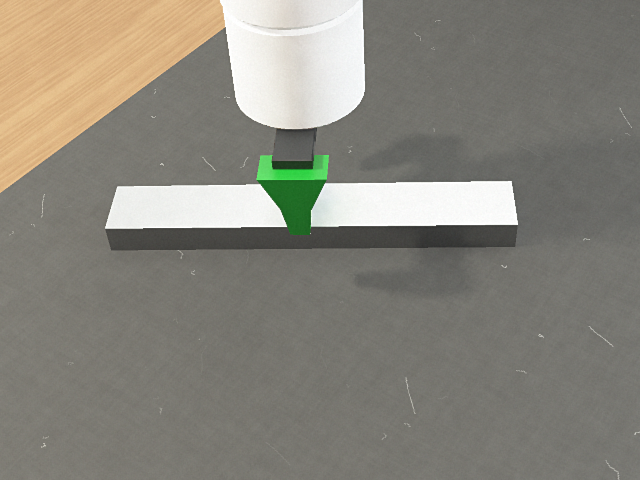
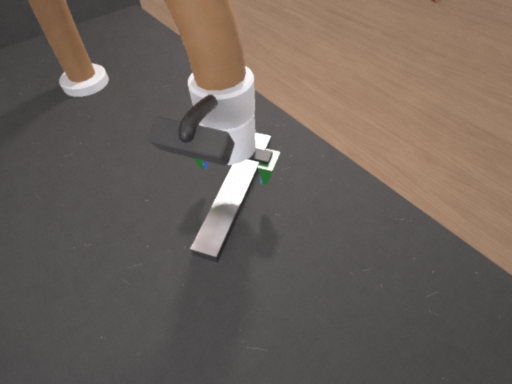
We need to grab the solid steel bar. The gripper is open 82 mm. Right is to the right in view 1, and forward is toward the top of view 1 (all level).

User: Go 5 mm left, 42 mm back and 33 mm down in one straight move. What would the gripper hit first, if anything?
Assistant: The solid steel bar
